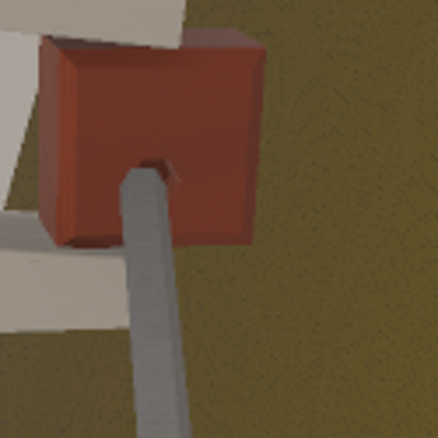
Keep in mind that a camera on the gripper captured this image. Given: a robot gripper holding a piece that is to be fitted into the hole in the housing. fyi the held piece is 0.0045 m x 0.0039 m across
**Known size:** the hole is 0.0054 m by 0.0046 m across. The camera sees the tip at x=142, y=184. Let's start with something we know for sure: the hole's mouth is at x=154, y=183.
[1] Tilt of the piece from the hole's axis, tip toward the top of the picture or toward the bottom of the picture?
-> Up
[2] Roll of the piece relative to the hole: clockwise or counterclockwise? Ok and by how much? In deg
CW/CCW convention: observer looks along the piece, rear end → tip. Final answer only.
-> 4.9° counterclockwise
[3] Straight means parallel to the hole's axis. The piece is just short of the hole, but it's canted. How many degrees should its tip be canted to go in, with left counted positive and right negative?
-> +6.5°
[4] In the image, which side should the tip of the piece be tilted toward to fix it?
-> Left
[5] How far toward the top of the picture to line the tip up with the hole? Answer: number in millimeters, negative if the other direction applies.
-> 0
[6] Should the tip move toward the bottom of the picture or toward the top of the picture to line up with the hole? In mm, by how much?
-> 0 mm
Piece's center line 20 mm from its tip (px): x=152, y=302
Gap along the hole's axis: 2 mm
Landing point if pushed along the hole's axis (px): x=138, y=179
